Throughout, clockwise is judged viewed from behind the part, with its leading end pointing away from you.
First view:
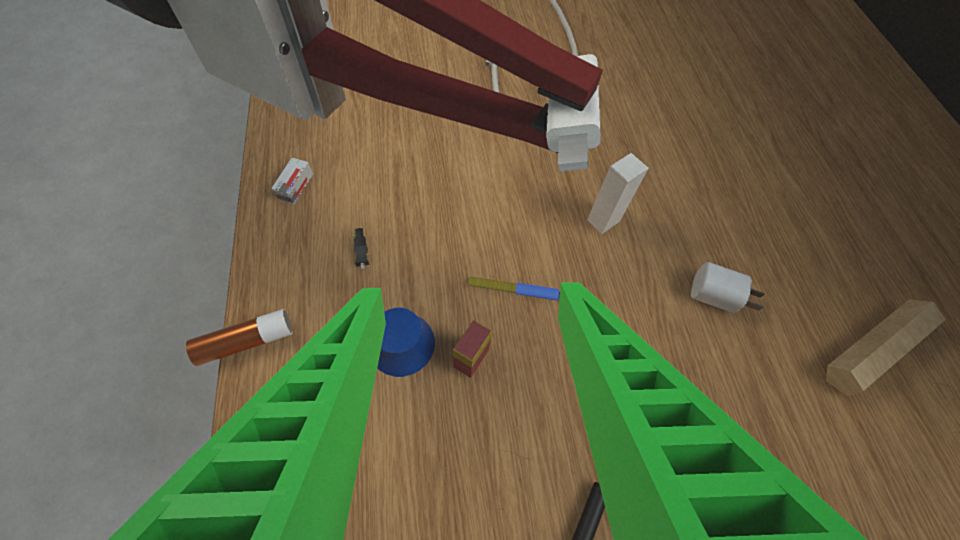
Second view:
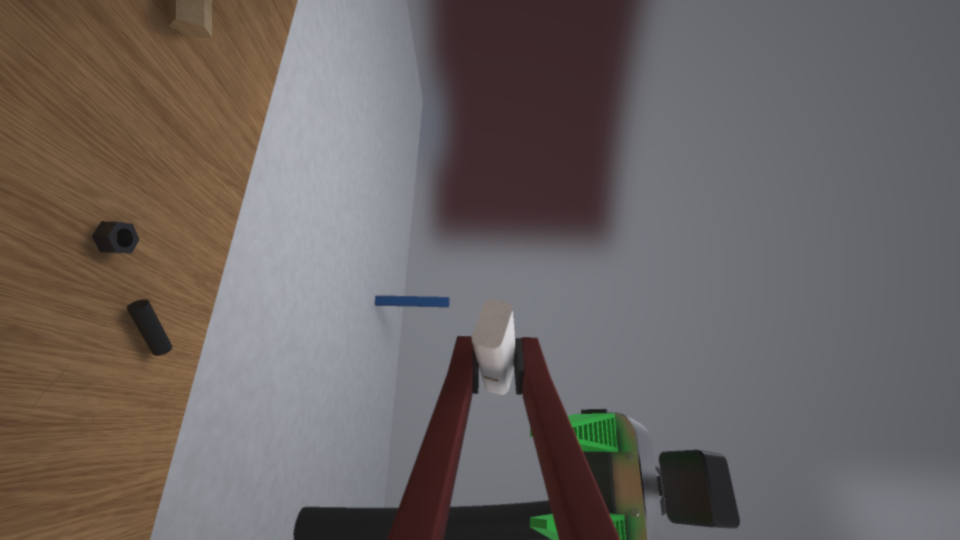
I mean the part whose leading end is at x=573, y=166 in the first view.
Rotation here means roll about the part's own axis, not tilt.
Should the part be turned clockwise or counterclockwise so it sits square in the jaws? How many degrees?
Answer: counterclockwise, 17 deg
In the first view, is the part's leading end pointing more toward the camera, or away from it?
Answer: toward
